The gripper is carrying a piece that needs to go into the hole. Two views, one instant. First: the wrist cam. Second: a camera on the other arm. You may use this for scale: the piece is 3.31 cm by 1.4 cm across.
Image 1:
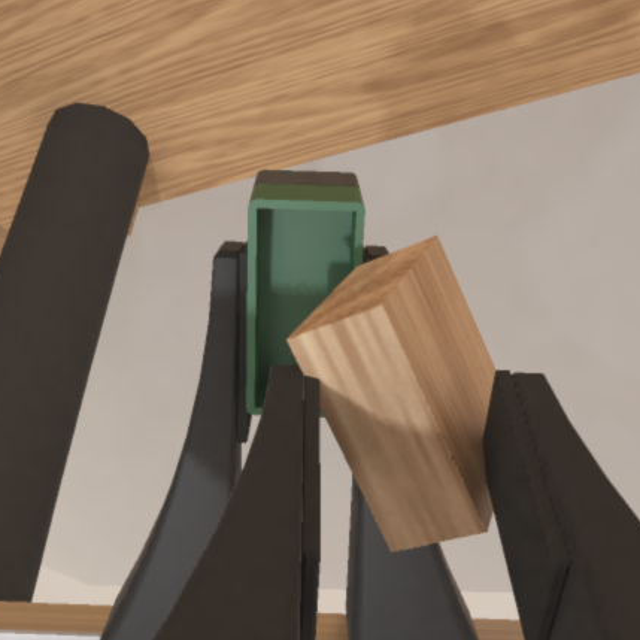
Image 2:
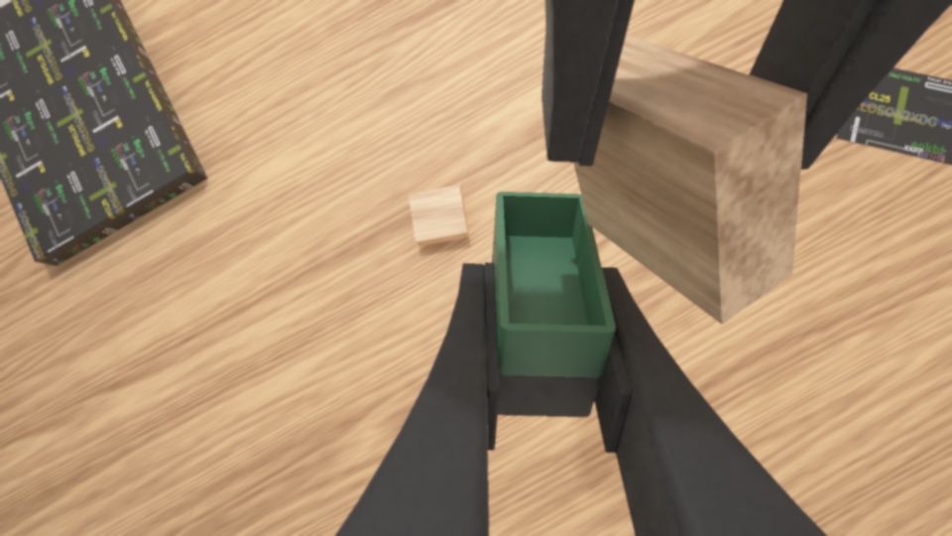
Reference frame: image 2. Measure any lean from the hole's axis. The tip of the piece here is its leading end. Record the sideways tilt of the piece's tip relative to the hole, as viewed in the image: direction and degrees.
Right, 18°
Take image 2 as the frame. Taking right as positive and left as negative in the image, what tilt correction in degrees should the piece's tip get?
-18°
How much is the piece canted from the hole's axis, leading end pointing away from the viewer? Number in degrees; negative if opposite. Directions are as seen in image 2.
8
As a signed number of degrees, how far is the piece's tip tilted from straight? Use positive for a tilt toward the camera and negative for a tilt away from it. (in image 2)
-8°
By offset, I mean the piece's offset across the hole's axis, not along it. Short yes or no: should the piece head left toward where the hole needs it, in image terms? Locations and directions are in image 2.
Yes
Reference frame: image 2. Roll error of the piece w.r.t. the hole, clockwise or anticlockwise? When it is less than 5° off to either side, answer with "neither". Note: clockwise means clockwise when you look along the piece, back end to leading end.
Anticlockwise
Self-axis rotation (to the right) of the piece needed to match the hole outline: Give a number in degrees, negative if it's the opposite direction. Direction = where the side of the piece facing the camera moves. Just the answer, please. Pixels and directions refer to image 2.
-29
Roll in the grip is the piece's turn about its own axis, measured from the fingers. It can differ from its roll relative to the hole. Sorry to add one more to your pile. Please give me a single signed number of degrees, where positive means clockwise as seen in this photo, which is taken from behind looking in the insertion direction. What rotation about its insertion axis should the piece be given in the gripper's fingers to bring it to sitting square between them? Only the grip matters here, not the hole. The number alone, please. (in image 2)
29
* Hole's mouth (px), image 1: (302, 314)
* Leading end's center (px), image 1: (438, 344)
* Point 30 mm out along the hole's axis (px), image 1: (301, 393)
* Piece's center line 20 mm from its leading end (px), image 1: (408, 398)
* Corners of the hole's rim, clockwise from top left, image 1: (256, 208), (356, 211), (344, 410), (254, 407)
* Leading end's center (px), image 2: (679, 247)
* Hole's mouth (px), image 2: (548, 252)
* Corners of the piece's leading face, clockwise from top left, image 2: (588, 224), (646, 187), (792, 275), (721, 325)
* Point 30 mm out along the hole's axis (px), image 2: (572, 96)
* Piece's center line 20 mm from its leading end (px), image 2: (669, 152)
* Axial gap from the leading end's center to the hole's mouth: 4 mm
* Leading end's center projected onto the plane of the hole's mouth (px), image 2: (672, 266)
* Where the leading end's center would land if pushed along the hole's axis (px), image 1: (434, 334)
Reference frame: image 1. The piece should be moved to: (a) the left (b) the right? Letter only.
a
